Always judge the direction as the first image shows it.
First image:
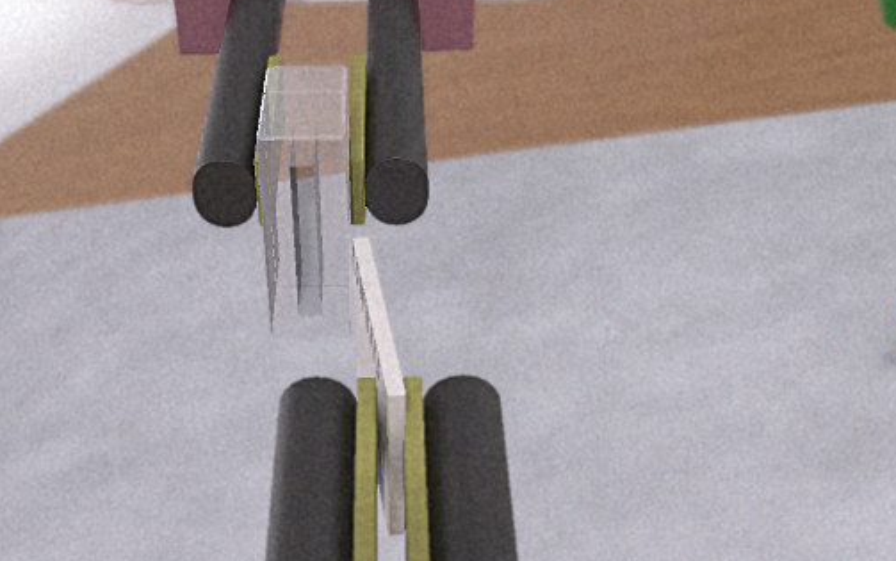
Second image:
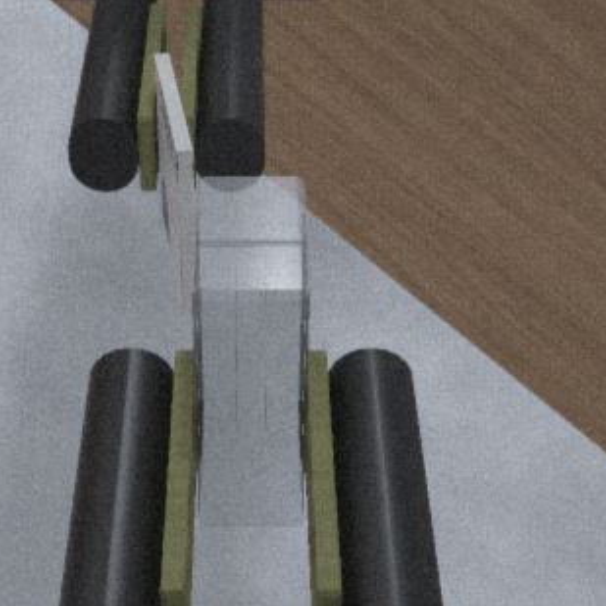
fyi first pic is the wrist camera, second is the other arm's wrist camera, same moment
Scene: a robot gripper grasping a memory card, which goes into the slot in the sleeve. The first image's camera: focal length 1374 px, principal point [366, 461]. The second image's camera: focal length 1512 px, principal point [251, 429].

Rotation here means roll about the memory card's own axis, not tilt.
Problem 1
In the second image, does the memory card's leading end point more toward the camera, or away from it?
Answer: Toward
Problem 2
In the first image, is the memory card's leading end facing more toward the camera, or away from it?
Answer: Away
